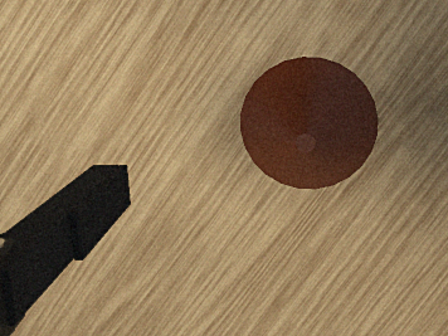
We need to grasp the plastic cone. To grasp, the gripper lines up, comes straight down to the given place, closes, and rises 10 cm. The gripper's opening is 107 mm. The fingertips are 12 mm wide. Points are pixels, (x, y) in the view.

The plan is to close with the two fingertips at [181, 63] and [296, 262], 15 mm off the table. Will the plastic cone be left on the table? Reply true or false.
true
